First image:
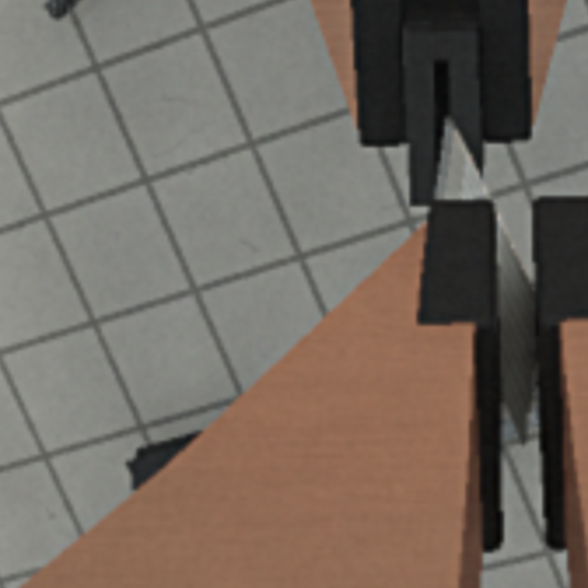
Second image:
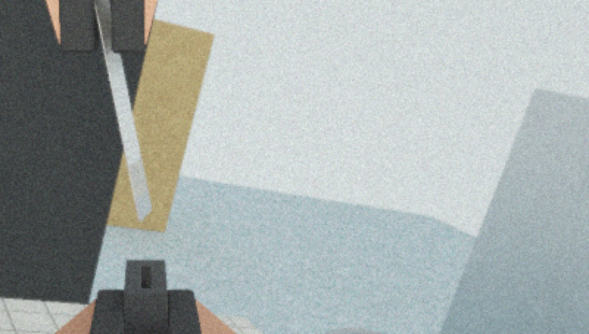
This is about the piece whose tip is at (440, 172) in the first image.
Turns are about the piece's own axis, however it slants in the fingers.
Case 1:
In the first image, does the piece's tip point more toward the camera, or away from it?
Away
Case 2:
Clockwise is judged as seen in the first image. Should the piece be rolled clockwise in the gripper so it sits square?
No
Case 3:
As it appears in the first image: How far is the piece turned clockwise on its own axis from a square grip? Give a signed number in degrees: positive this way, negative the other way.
10
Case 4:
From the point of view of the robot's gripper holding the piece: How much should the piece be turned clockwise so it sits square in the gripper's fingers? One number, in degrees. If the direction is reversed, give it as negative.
-10
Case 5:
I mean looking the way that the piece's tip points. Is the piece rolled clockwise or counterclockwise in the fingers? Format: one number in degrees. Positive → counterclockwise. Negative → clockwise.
-10
